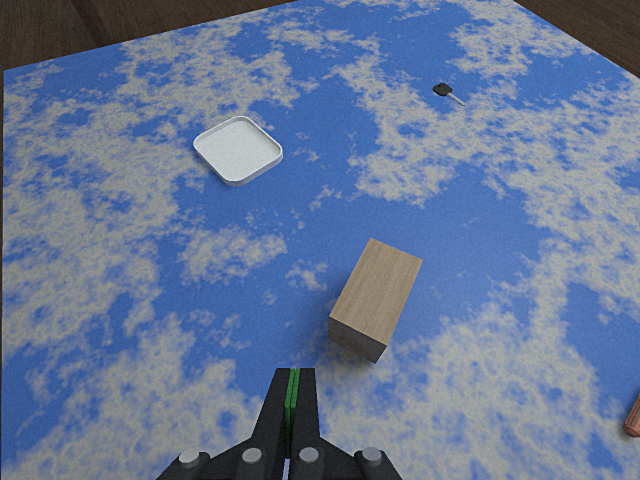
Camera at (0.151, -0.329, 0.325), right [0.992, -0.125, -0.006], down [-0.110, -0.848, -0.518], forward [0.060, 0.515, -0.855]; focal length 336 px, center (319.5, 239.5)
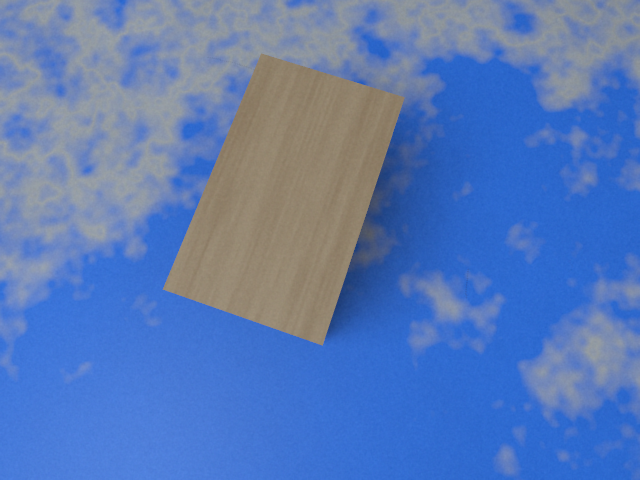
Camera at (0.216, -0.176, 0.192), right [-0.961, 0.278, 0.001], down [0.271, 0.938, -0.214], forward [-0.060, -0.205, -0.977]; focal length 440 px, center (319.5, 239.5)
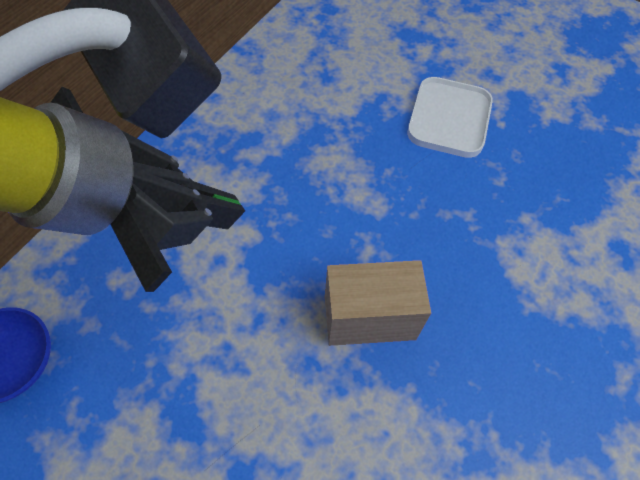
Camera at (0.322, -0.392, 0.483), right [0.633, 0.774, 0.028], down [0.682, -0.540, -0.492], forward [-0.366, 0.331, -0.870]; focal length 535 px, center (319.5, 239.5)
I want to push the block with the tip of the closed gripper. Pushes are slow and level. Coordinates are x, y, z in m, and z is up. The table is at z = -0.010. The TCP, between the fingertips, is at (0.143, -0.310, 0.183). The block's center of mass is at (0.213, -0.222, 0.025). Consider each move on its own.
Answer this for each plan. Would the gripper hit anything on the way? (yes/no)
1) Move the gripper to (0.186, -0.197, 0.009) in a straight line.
yes
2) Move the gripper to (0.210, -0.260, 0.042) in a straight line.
yes
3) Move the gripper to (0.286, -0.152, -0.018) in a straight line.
yes
